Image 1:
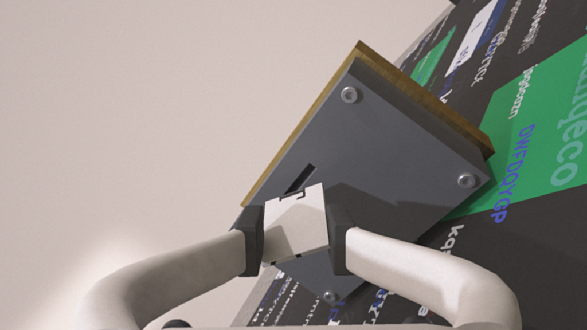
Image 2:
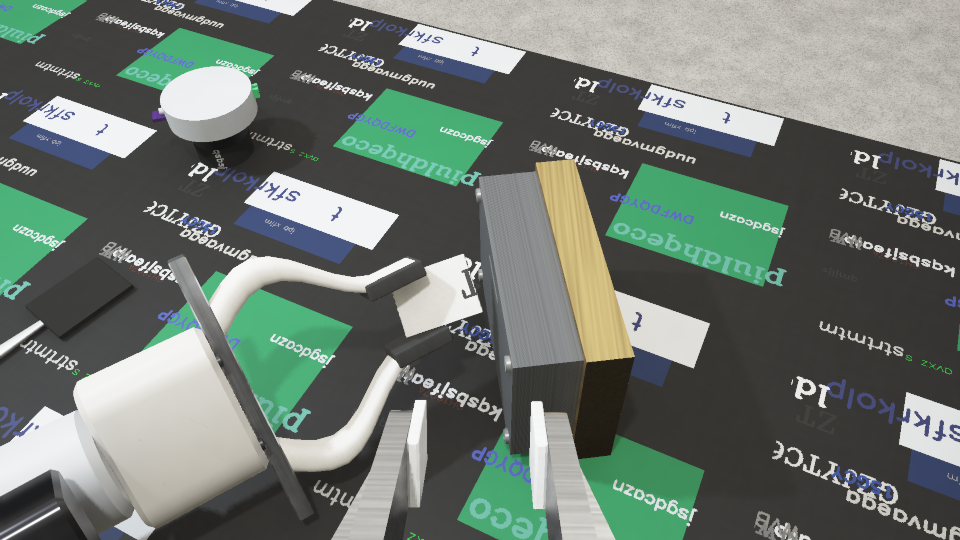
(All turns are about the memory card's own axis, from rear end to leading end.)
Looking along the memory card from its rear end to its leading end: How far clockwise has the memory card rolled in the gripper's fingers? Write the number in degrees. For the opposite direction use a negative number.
-22
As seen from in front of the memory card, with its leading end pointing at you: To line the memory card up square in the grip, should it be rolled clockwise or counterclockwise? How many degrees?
Counterclockwise, 22 deg
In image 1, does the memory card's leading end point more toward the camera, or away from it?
Away
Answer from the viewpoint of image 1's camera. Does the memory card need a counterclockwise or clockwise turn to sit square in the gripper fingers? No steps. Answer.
Clockwise
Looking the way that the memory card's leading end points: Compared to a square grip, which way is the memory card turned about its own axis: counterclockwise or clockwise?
Counterclockwise
